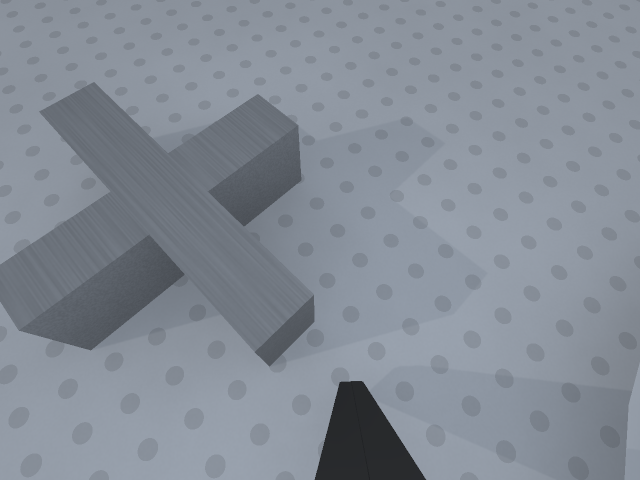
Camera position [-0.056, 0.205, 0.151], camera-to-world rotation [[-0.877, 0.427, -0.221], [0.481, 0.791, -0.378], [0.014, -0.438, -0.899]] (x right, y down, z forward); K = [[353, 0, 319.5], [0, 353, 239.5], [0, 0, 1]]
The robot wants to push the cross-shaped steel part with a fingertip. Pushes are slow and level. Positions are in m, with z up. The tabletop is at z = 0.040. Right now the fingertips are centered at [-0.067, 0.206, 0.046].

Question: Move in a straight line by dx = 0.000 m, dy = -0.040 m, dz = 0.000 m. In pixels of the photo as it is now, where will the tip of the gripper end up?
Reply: [285, 269]

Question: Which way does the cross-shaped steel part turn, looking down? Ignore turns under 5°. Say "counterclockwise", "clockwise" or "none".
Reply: counterclockwise

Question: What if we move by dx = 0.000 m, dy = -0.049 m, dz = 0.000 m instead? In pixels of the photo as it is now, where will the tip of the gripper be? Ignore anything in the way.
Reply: [274, 248]

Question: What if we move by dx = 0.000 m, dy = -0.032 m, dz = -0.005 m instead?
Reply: [297, 295]
